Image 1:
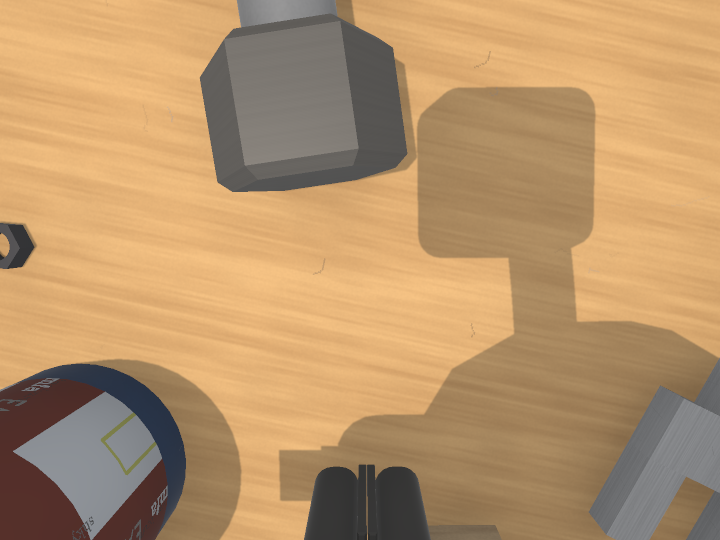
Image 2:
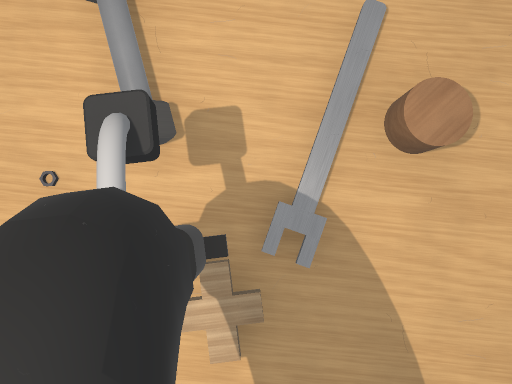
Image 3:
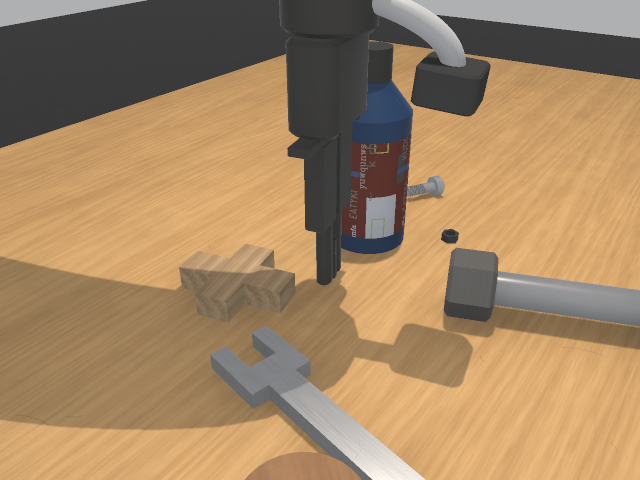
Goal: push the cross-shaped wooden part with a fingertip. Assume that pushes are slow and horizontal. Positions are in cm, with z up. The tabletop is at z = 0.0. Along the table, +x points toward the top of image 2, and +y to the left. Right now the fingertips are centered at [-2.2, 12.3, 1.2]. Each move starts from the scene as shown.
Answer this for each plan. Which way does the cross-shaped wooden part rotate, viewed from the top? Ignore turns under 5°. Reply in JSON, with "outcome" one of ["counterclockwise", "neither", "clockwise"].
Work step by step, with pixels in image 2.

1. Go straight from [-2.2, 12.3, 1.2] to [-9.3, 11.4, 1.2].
Center of mass: [219, 310]
Path: [178, 242] to [188, 325]
Looking along the push, its line passes 2.8 cm right of the center of mass.
Pushing on the right turns it counterclockwise.
Answer: {"outcome": "counterclockwise"}

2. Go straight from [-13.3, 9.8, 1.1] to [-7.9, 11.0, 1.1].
Center of mass: [219, 310]
Path: [206, 372] to [193, 309]
Looking along the push, its line passes 2.1 cm left of the center of mass.
Pushing on the left turns it clockwise.
Answer: {"outcome": "clockwise"}
